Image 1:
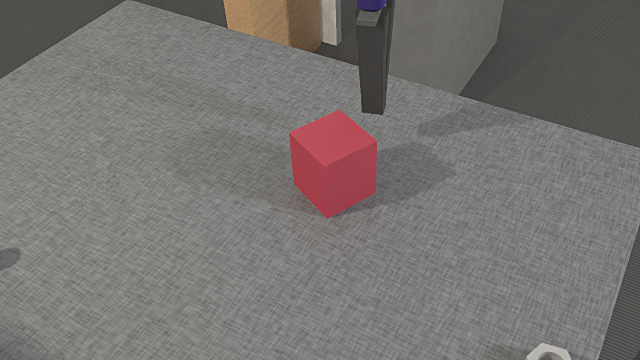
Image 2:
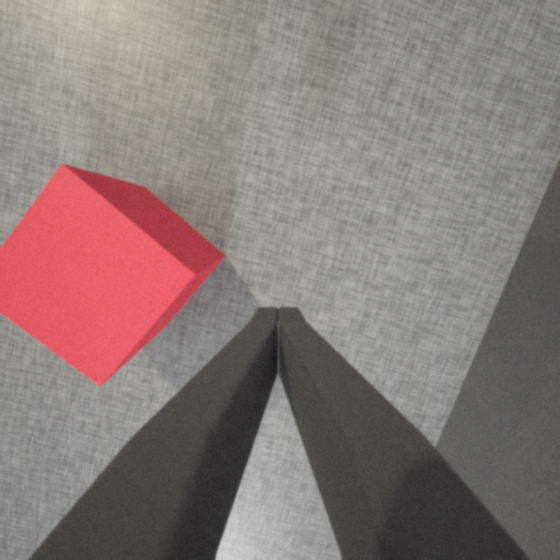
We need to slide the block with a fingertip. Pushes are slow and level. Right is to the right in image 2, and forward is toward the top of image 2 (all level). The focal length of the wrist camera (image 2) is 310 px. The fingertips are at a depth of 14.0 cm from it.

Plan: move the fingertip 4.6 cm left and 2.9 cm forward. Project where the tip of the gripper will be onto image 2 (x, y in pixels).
(172, 267)

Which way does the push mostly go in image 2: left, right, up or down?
left

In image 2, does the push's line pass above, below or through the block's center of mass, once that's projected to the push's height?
Above it

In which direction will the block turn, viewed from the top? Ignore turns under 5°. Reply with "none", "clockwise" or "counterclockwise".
counterclockwise

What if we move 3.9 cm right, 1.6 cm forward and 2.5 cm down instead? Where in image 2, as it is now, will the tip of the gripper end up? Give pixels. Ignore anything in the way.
(352, 286)

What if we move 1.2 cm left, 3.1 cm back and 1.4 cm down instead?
(254, 380)
